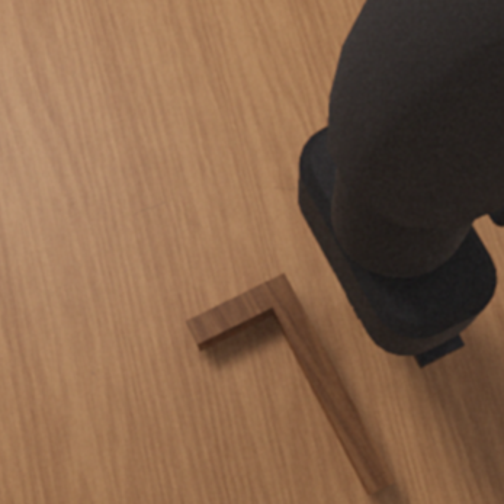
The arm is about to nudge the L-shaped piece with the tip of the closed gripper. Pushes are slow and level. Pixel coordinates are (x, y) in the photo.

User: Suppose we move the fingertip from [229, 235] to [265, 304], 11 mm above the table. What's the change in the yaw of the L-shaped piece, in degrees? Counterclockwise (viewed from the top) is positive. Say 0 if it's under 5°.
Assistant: 0
